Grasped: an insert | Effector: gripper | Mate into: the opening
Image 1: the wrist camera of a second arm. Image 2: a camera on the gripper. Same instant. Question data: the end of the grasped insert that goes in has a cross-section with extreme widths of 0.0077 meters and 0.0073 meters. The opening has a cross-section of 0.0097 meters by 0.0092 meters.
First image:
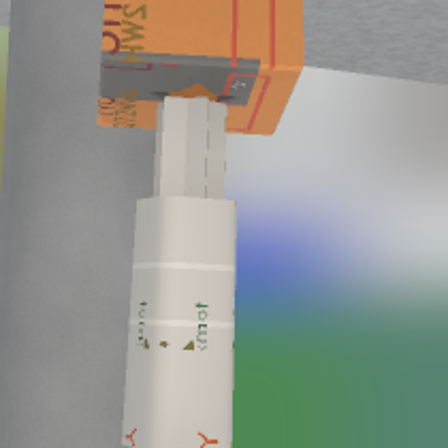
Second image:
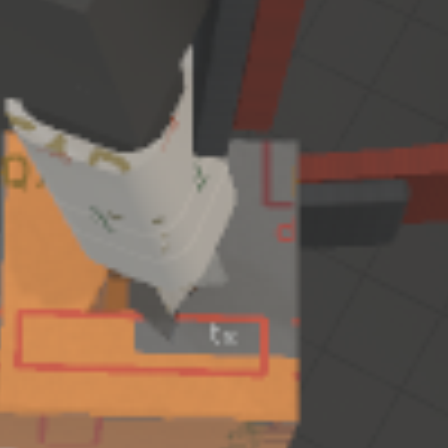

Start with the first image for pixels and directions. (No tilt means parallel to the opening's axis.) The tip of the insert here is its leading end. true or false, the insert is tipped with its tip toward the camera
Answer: true

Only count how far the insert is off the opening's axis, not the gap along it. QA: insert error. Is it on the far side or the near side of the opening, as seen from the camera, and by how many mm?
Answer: Near side, 2 mm
